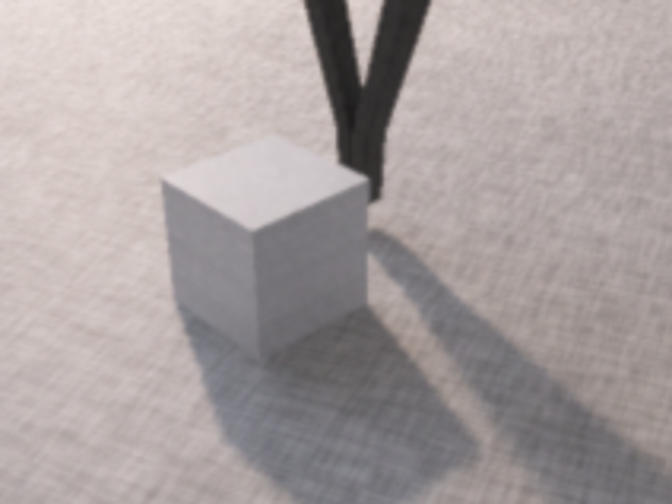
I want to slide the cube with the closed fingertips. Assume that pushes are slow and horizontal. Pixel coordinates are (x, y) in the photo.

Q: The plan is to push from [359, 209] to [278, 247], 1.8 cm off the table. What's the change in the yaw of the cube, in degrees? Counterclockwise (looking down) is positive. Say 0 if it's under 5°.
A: 0
